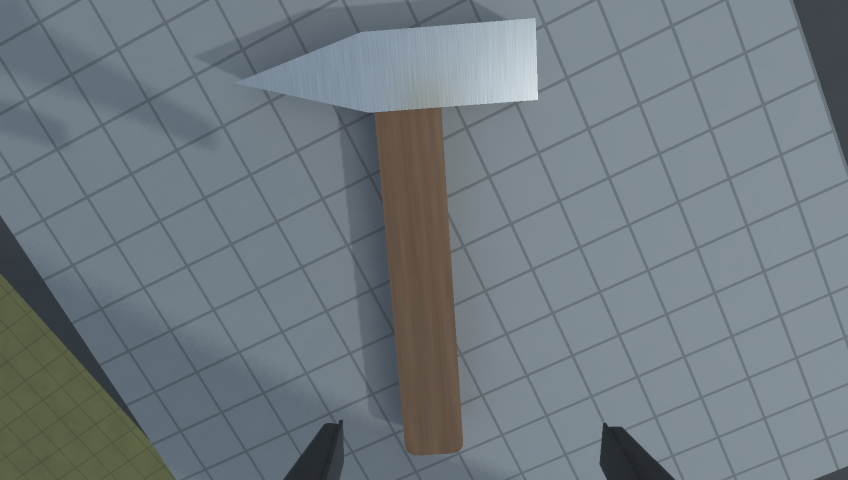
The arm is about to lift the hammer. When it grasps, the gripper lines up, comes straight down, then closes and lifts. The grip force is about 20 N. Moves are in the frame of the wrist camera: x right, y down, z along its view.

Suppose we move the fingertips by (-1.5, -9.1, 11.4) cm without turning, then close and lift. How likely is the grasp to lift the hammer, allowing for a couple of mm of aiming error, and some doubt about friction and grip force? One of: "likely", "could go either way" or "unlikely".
could go either way
